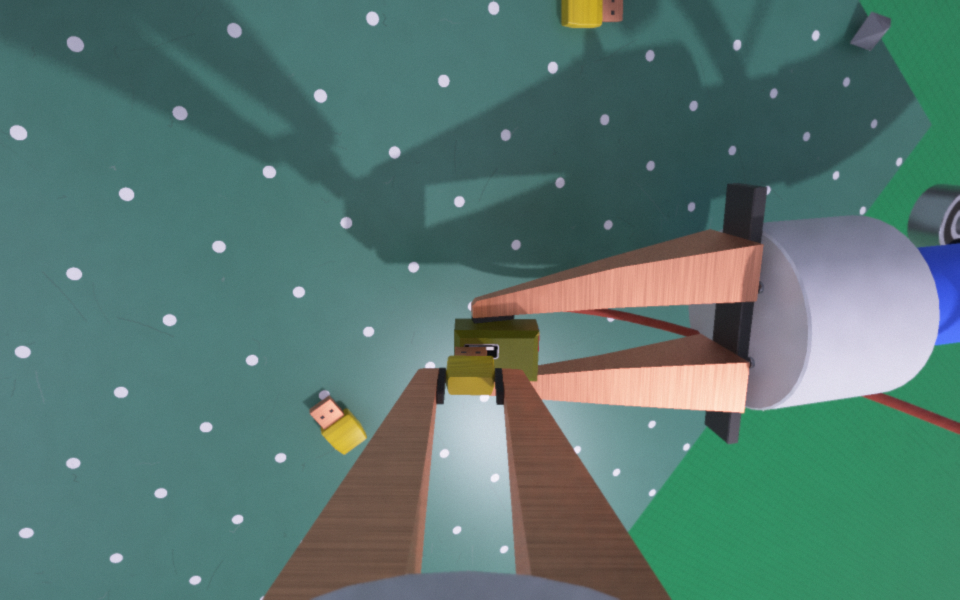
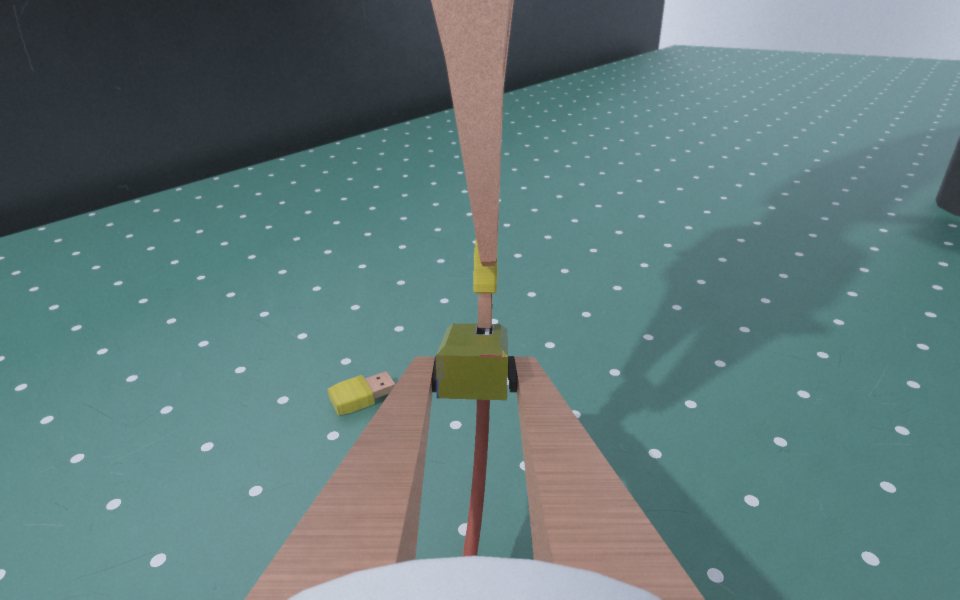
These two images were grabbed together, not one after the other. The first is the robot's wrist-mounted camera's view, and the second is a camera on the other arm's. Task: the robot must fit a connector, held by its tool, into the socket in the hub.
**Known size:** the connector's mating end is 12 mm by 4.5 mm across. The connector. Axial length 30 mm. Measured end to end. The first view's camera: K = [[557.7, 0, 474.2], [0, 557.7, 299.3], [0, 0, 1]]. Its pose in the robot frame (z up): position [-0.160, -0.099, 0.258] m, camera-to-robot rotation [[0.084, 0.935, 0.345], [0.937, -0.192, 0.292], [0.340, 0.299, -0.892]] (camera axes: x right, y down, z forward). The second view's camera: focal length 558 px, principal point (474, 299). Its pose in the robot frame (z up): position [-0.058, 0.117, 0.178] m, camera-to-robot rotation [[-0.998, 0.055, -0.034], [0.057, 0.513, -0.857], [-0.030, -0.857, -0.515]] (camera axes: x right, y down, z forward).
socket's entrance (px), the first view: (481, 351)
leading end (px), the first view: (470, 352)
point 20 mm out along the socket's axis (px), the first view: (482, 373)
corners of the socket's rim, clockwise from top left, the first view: (464, 344), (497, 345), (497, 357), (464, 357)
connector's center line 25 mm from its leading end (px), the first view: (470, 380)
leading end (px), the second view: (485, 323)
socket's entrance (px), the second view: (484, 329)
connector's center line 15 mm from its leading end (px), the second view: (485, 280)
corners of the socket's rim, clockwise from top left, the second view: (477, 324), (492, 325), (491, 334), (475, 334)
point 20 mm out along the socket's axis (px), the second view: (485, 270)
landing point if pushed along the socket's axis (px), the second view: (485, 326)
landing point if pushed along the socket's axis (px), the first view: (470, 351)
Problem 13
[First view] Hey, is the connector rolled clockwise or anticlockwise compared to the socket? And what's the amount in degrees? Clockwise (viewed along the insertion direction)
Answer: 0°
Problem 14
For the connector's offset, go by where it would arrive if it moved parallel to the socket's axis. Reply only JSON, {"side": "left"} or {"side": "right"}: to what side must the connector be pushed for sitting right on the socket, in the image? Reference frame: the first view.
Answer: {"side": "right"}
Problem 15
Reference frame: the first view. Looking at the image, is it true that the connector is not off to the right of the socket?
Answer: Yes
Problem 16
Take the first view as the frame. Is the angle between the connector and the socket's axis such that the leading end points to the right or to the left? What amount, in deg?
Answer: 0°
